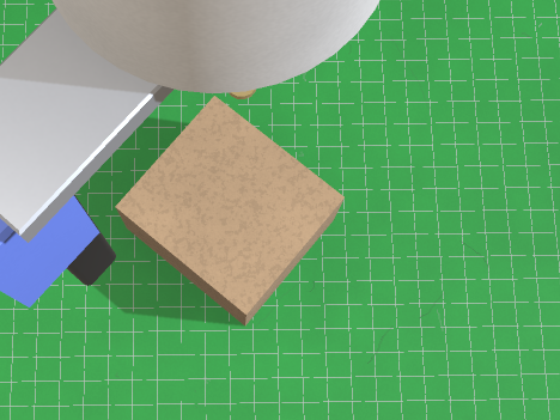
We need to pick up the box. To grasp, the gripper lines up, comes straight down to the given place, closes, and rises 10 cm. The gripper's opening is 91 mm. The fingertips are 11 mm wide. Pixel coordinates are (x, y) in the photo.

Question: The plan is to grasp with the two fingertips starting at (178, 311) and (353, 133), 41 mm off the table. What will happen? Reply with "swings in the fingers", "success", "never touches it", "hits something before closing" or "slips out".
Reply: never touches it
